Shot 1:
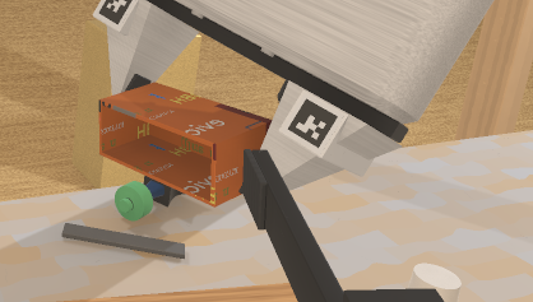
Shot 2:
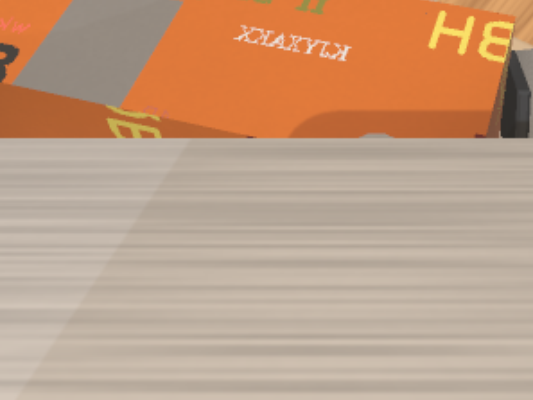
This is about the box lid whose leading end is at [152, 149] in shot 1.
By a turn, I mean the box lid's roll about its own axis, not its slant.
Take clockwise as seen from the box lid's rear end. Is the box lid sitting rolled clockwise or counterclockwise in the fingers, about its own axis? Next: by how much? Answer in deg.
Clockwise, 14.6°
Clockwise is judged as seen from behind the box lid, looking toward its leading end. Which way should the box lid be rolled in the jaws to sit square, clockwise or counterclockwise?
Counterclockwise
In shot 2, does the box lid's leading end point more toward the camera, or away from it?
Away
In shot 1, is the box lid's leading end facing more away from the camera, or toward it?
Toward
